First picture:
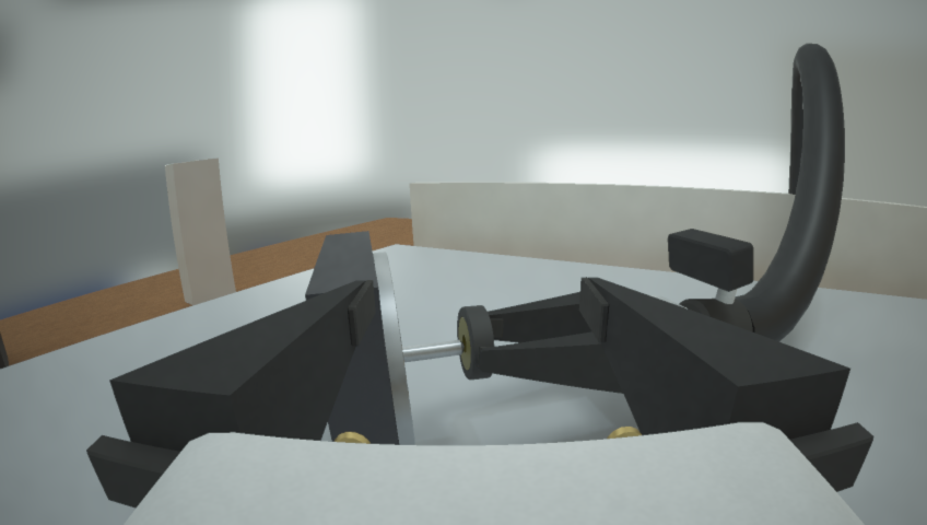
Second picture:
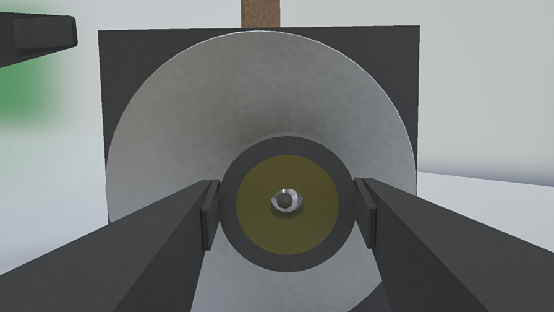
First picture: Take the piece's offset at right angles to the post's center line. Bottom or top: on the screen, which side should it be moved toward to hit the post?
bottom
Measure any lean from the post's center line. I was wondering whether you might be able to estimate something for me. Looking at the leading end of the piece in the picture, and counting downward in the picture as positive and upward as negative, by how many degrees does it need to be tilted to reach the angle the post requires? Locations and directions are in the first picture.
+2°
